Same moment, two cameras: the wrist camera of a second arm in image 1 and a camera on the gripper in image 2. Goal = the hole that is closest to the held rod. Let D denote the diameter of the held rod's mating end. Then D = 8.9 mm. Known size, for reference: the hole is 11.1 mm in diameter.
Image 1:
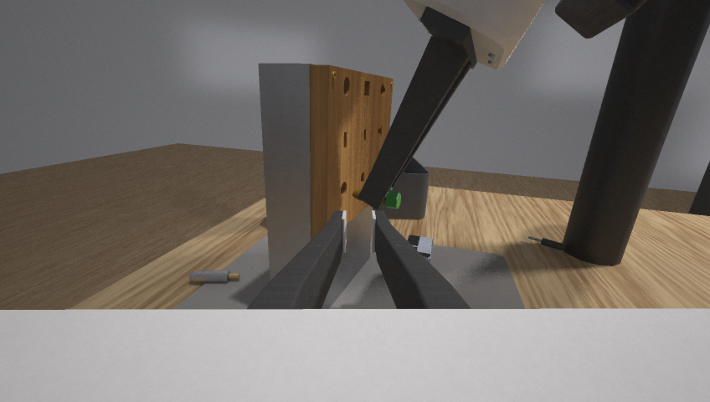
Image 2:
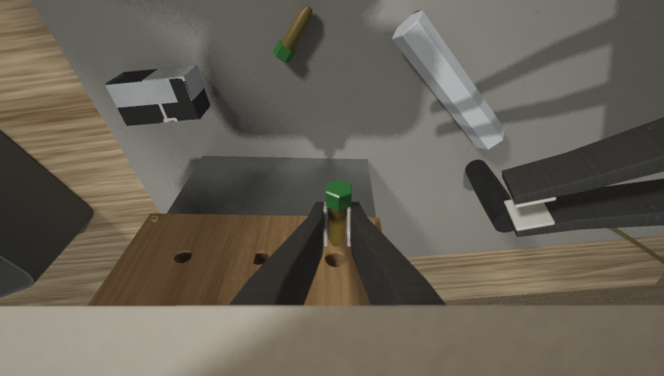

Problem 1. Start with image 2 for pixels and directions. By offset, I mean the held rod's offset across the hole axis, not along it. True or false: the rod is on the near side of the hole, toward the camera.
False

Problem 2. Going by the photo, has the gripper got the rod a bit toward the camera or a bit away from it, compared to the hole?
A bit away from the camera, 3 mm.

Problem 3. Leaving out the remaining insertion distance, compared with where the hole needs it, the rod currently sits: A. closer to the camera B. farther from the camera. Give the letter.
B
